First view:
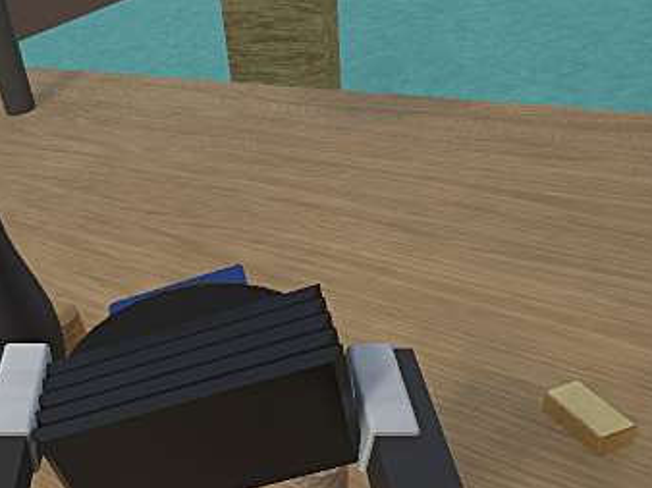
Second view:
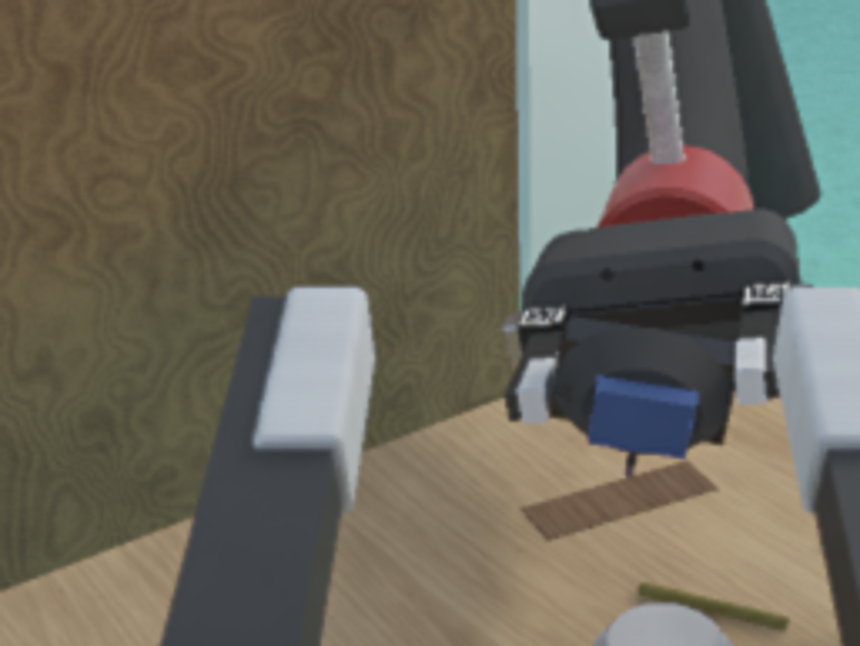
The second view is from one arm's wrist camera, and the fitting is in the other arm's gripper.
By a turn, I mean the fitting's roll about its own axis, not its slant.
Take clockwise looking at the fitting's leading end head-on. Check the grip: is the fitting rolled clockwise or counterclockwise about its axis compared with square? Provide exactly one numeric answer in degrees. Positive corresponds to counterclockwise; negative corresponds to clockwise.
-18
